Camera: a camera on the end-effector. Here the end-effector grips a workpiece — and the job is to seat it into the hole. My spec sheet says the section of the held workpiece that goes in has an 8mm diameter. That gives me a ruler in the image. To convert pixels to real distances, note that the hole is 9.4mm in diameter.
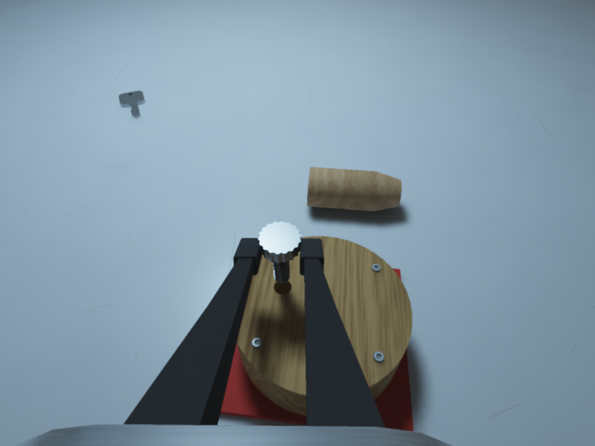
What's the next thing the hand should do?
It's lined up and straight, so slide it straight in.
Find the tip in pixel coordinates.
(282, 277)
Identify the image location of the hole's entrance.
(282, 287)
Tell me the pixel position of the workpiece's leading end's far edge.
(281, 271)
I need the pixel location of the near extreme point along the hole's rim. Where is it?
(283, 294)
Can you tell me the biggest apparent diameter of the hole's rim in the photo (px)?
18 px
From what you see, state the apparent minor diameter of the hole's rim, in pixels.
15 px
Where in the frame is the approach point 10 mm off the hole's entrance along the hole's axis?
(282, 275)
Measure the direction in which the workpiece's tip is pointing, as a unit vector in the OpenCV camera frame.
[0.00, 0.68, 0.73]
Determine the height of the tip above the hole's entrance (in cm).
0.90 cm
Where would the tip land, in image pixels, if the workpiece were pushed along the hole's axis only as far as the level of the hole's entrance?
(282, 287)
